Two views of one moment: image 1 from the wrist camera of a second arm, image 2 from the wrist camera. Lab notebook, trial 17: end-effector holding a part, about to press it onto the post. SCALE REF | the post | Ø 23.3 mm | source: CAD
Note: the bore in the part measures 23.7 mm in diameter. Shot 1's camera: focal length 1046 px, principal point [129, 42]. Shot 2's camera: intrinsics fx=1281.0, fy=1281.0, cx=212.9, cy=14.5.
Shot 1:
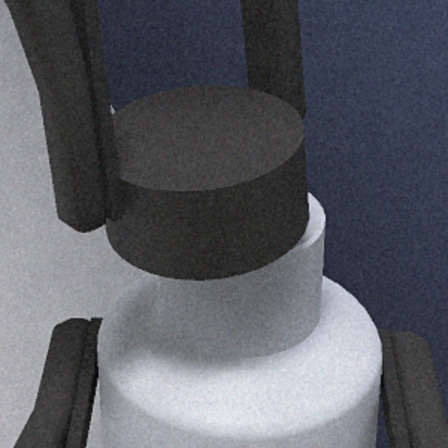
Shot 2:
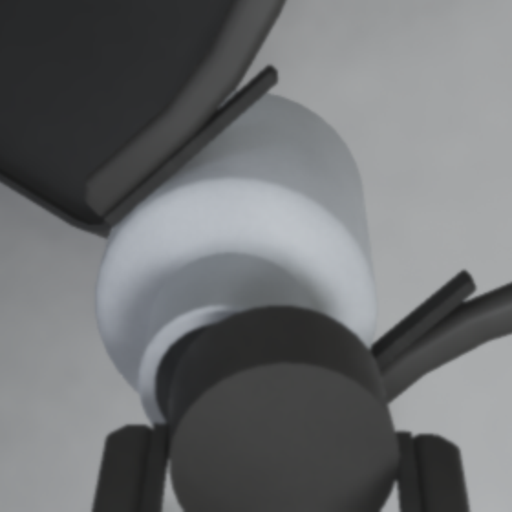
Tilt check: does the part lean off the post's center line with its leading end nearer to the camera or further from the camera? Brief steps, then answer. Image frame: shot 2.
If it were straight, the part would be seen about 32° from end-on
It's seen about 35° from end-on
Its back end leans 35 - 32 = 3° further from the camera, so its leading end points nearer to the camera
Answer: nearer
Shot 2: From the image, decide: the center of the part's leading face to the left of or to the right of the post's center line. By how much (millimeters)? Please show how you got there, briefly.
Leading end at [276, 398], post at [228, 389]
Gap along the axis ≈ 1.4 mm
Pushed straight on, it lands at [276, 392]
Its miss has a component of 48.1 px to the right
Scale that way ≈ 7.83 px/mm
Offset = 48.1 / 7.83 = 6.1 mm
Answer: right, 6.1 mm
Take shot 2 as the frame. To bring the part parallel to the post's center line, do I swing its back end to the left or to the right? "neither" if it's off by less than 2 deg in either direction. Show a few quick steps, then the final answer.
Leading end at [276, 398]
10 mm back along its center line: [282, 447]
If it were straight, that would be at [274, 444]
The difference has a component of 7.5 px to the right
At about 8.41 px/mm, that's 7.5 / 8.41 = 0.9 mm
Its back end leans asin(0.9 / 10) = 5° that way, so its leading end points to the left
Answer: left
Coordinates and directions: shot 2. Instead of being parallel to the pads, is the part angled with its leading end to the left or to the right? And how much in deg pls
left, 5 deg
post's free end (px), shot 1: [239, 211]
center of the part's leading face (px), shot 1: [206, 218]
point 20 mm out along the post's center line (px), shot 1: [241, 78]
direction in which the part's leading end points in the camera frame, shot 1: [0.12, 0.91, 0.41]
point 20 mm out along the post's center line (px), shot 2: [219, 486]
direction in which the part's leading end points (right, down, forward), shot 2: [-0.03, -0.30, 0.95]
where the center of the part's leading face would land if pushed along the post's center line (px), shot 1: [206, 227]
